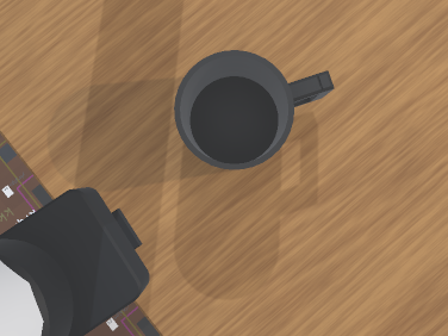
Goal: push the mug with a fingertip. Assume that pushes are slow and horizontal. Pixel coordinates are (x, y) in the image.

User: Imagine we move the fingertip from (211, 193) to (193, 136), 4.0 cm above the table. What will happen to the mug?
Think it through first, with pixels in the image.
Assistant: In the image, it goes mostly up.
The center of mass is at (243, 113).
The push's line passes left of the center of mass.
Pushing up, left of the center of mass, turns it clockwise.
Answer: It slides, and turns clockwise by about 35° (seen from above).
